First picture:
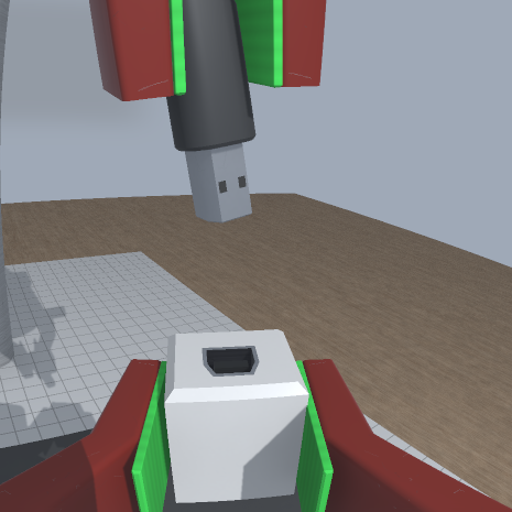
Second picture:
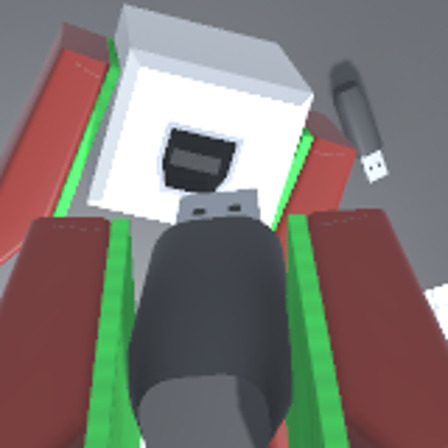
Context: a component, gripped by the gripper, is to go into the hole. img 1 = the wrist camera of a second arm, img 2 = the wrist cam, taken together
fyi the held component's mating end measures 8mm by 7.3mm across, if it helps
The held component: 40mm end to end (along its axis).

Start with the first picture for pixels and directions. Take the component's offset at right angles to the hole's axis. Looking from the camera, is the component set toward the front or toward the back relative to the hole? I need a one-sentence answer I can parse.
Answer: It is set toward the back.

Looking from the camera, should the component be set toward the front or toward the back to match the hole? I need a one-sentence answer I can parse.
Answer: It should be set toward the front.

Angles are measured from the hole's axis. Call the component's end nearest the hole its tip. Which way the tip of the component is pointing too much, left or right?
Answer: It points too much to the right.

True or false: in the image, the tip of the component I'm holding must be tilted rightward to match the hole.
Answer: False

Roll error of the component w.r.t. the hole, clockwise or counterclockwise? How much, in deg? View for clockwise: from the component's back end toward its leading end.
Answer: 24 degrees counterclockwise

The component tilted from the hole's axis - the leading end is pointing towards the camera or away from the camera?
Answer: away

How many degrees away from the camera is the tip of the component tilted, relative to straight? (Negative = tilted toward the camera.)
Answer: 2°
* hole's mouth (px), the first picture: (230, 360)
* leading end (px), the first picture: (226, 215)
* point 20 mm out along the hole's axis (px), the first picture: (231, 259)
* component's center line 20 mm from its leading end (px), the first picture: (208, 95)
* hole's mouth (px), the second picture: (196, 163)
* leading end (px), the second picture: (223, 223)
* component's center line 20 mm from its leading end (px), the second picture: (215, 304)
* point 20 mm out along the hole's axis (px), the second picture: (213, 223)
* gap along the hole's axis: 27 mm
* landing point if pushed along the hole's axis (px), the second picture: (198, 142)
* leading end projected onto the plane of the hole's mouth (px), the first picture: (226, 352)

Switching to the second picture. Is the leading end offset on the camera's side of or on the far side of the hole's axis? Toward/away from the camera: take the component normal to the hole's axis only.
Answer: camera's side

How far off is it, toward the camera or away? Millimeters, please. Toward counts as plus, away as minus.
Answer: +3 mm
